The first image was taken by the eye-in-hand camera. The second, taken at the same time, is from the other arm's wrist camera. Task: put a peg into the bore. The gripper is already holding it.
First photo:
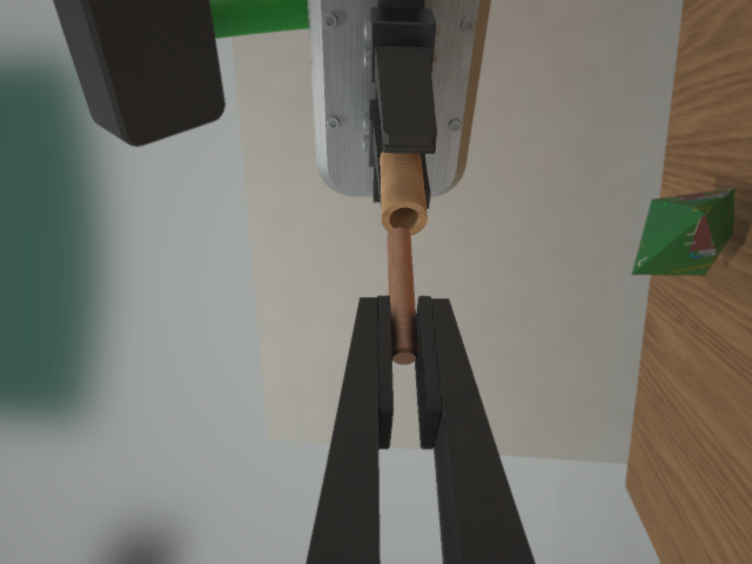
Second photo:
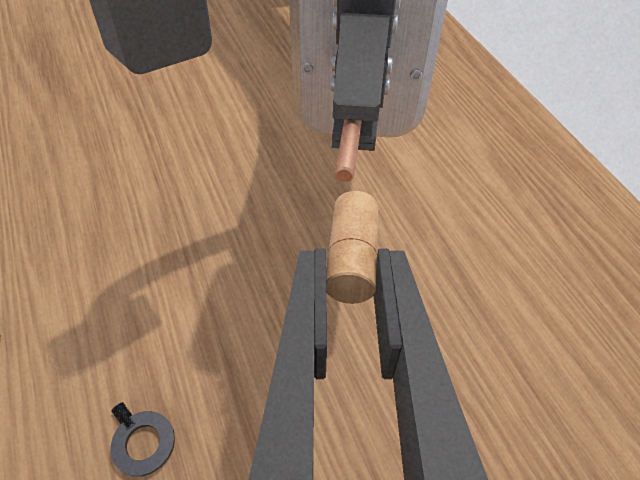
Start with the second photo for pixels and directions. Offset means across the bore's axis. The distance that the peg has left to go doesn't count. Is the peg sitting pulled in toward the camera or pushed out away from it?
Pulled in toward the camera, 1.7 mm.
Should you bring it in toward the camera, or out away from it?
Out away from it
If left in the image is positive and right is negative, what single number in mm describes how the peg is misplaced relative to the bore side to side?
+3.7 mm
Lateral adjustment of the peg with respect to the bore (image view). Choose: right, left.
Right
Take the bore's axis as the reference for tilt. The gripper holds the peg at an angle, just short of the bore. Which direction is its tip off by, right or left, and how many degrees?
Left, 2 degrees
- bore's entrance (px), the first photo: (404,219)
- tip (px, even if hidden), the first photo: (398,234)
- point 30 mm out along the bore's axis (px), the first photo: (411,325)
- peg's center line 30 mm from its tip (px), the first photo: (404,357)
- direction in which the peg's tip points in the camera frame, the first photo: [-0.01, -0.75, 0.66]
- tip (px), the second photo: (344,175)
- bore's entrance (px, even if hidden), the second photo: (356,207)
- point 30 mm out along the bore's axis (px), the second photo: (362,134)
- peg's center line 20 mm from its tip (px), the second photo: (351,130)
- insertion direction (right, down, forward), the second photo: [-0.10, 0.73, -0.67]
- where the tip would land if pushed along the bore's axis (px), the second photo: (341,200)
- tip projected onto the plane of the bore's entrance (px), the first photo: (397,206)
